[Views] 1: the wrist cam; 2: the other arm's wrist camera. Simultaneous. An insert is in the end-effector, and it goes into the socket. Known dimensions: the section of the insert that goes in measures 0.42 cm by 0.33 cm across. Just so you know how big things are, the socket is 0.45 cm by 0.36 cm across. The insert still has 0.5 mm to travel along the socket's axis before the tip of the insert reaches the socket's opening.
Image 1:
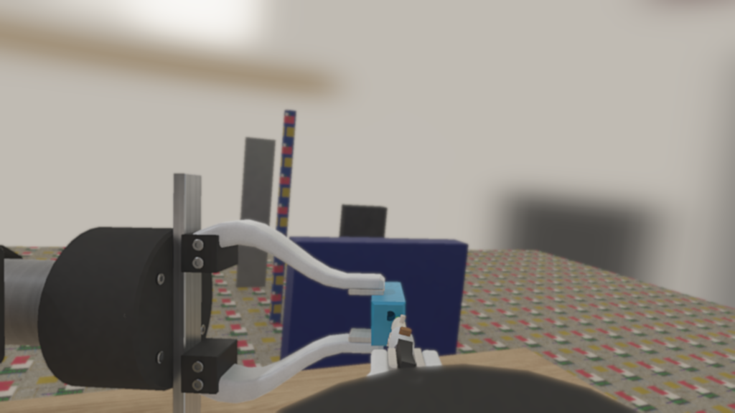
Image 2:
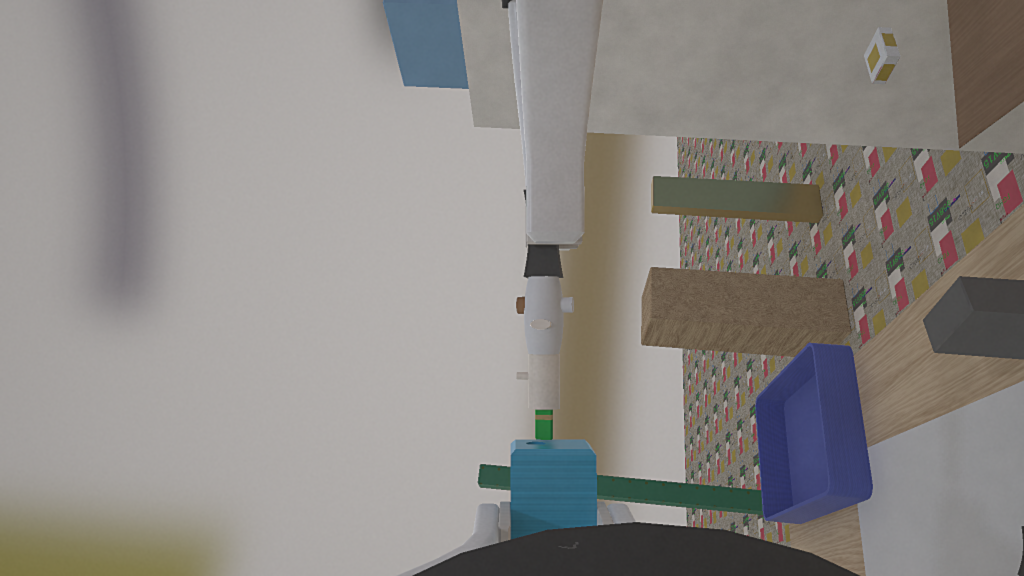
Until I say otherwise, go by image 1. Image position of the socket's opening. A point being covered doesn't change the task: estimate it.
(390, 316)
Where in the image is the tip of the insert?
(397, 321)
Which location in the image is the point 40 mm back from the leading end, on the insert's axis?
(402, 354)
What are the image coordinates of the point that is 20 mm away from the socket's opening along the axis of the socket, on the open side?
(391, 330)
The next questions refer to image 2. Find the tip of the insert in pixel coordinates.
(544, 439)
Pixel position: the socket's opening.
(535, 443)
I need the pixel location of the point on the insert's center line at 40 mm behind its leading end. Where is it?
(543, 270)
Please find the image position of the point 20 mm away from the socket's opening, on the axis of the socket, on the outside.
(535, 356)
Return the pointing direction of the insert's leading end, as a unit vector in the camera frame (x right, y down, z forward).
[0.00, 1.00, -0.06]
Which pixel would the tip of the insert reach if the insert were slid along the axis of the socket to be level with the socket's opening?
(544, 440)
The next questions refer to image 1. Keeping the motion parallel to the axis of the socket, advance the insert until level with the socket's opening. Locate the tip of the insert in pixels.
(397, 321)
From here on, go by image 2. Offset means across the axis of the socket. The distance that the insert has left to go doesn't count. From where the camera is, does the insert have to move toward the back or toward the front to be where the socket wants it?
front
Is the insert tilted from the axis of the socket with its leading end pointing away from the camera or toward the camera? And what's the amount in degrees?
0°
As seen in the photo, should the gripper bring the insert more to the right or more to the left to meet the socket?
It should bring it more to the left.
